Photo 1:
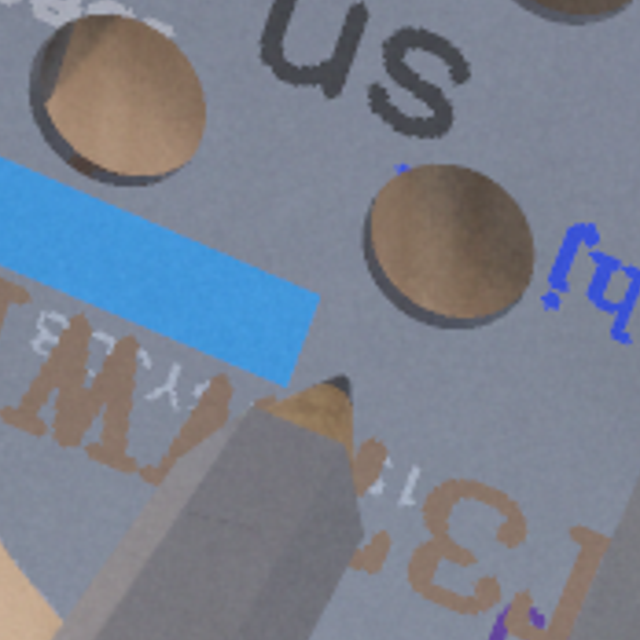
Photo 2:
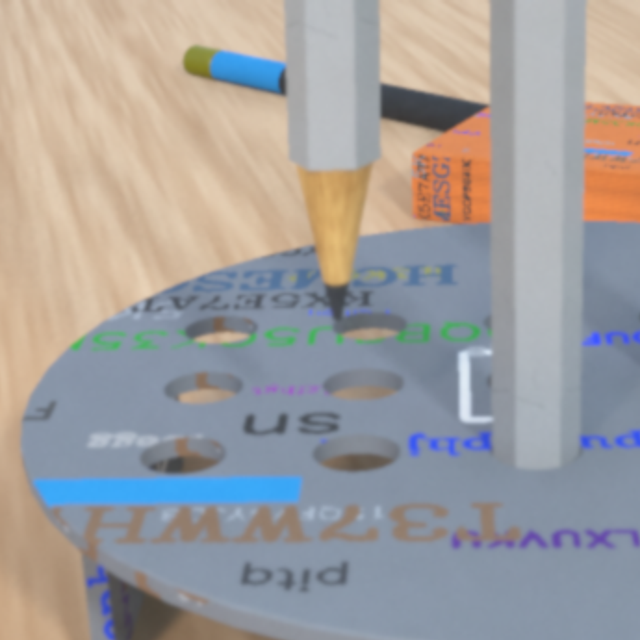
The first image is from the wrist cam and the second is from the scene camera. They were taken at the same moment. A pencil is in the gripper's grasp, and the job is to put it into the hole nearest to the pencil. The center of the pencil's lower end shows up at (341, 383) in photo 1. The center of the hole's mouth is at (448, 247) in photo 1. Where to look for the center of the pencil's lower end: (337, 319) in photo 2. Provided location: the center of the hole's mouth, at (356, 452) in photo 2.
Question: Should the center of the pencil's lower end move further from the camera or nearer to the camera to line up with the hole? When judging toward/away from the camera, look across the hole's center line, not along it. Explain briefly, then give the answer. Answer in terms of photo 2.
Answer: Photo 2: leading end at (337, 319), hole at (356, 452)
Photo 1: leading end at (341, 383), hole at (448, 247)
Let g be the gap along the axis, d the offset away from photo 2's camera, and s the offset to the right in photo 2
s ≈ -1.7 mm
In photo 2 it looks 16.2 mm out along the axis: 0.91 g + 0.42 d = 16.2
In photo 1 it looks 10.5 mm out along the axis: 0.35 g - 0.9 d - 0.26 s = 10.5
Solving: g = 19.5 mm, d = -3.6 mm
So: Further
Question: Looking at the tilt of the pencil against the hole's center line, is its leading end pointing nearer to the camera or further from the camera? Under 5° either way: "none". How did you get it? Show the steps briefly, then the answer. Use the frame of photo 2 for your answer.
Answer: If it were straight, the pencil would be seen about 69° from end-on
It's seen about 70° from end-on
Its rear end leans 70 - 69 = 1° further from the camera, so its leading end points nearer to the camera
So: none
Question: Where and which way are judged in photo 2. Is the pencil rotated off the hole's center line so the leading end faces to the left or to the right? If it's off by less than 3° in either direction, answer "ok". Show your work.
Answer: Leading end at (337, 319)
30 mm back along its center line: (332, 71)
If it were straight, that would be at (326, 72)
The difference has a component of 6.6 px to the right
At about 8.84 px/mm, that's 6.6 / 8.84 = 0.7 mm
Its rear end leans asin(0.7 / 30) = 1° that way, so its leading end points to the left
So: ok
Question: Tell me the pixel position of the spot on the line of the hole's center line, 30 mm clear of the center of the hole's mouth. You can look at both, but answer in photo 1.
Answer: (346, 396)
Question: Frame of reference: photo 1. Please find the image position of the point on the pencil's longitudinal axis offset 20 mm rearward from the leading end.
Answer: (270, 498)
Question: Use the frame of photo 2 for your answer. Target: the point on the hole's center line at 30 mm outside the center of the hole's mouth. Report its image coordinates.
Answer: (347, 226)
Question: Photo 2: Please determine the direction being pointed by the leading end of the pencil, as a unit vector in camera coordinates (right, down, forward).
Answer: [0.06, 0.91, 0.41]
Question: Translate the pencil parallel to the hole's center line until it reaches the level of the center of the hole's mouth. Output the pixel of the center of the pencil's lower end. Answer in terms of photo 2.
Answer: (343, 465)
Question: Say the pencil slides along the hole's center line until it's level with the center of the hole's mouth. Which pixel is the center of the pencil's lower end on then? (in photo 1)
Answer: (408, 287)
